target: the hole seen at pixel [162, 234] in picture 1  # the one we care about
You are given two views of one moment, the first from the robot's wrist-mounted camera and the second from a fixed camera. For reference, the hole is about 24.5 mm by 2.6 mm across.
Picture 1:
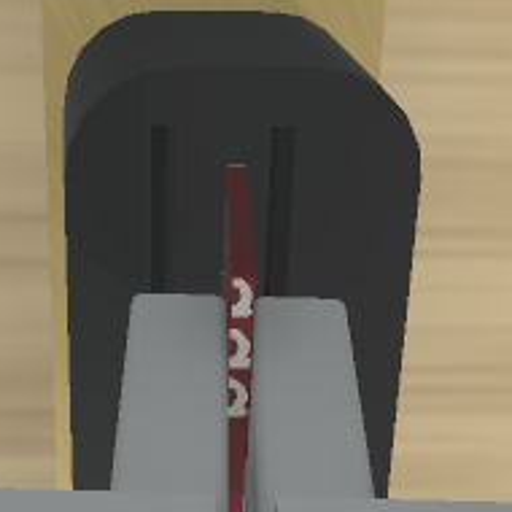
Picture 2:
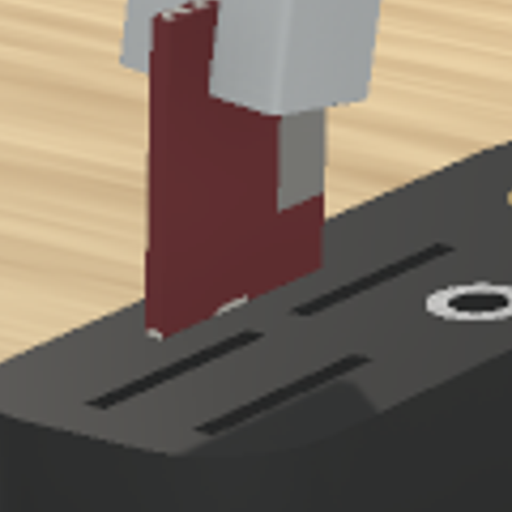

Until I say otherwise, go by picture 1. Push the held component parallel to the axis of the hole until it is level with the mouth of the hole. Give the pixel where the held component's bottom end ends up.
(224, 249)
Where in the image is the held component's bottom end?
(232, 273)
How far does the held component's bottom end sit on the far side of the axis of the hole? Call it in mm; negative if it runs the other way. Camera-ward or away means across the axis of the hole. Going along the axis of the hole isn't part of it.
3.7
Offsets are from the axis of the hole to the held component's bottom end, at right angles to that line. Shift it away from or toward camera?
Toward
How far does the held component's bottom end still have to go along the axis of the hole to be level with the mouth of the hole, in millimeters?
7.4 mm
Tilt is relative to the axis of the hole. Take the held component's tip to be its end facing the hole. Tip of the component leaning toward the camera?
No
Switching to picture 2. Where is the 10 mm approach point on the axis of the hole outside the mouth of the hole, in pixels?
(278, 294)
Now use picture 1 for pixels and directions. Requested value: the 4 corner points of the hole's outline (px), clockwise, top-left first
(151, 125), (175, 125), (172, 334), (150, 334)
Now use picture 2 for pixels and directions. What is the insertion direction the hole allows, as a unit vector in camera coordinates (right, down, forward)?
[0.00, 0.92, 0.40]
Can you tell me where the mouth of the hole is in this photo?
(284, 394)
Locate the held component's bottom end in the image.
(234, 301)
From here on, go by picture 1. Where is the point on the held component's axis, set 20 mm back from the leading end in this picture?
(235, 349)
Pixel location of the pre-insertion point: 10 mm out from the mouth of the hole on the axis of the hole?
(168, 266)
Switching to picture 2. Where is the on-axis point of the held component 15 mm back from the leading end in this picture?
(238, 155)
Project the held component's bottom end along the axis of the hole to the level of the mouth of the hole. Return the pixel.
(238, 374)
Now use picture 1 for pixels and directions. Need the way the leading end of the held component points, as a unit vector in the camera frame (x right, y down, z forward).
[0.00, -0.45, 0.89]
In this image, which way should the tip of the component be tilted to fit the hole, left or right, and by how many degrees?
Left, 6 degrees
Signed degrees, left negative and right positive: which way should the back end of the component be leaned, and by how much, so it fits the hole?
+6°
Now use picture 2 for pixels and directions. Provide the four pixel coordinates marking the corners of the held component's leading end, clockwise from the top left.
(144, 334), (304, 263), (321, 269), (161, 341)
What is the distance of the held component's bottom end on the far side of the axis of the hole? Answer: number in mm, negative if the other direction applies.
6.0
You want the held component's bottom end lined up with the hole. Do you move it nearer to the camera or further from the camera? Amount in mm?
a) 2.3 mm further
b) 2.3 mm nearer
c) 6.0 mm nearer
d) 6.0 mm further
c
